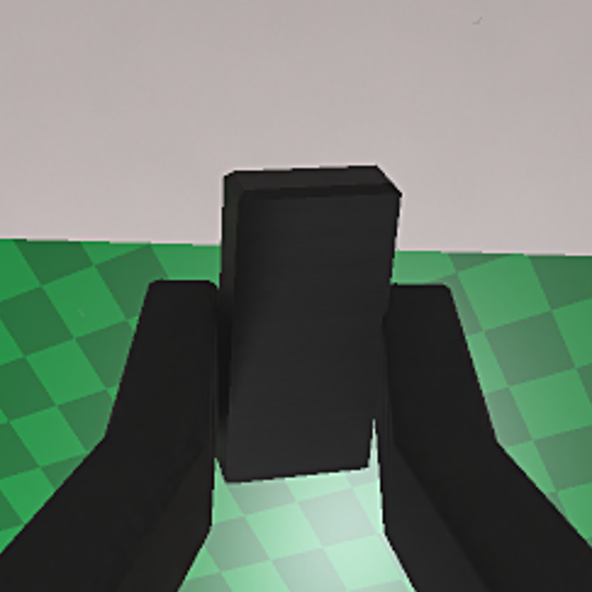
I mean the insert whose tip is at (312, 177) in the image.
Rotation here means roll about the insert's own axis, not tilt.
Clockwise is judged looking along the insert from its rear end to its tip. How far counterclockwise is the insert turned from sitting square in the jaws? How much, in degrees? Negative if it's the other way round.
-15
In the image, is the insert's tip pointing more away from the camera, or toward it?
Toward
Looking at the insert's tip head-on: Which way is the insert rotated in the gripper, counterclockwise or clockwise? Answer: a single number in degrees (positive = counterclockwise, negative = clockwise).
15
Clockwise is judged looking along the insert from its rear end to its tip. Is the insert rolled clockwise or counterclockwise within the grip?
Clockwise
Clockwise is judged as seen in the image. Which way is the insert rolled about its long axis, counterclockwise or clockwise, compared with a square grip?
Counterclockwise
